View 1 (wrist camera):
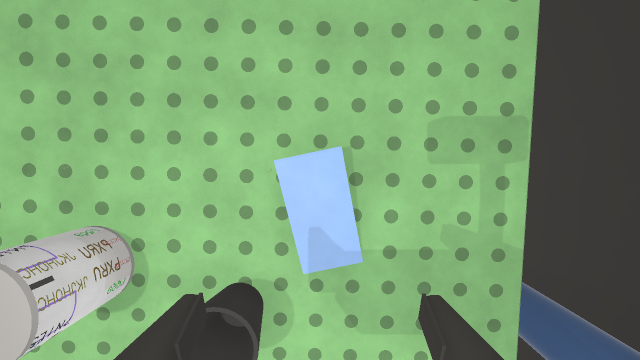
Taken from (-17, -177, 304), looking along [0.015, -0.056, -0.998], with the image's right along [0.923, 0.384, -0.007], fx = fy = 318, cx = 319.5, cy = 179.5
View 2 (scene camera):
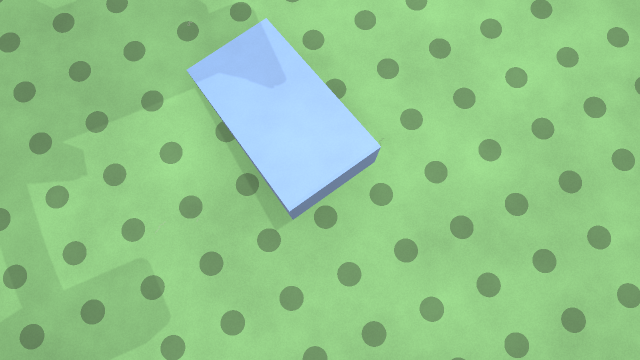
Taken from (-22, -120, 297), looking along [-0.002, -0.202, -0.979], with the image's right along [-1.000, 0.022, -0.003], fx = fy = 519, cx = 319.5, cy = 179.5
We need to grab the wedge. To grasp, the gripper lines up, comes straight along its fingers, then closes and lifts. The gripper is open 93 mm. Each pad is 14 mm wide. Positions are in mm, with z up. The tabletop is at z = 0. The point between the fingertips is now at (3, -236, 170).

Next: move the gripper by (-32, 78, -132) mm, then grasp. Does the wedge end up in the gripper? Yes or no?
No
